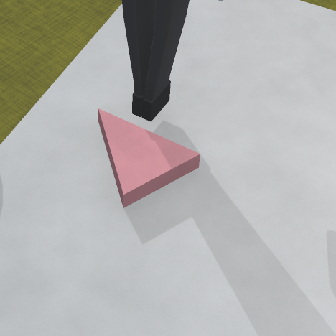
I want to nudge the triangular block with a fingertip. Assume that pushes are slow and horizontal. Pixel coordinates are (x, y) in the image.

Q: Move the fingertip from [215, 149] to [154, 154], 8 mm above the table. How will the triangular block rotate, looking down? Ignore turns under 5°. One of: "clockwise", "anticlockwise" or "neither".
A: clockwise
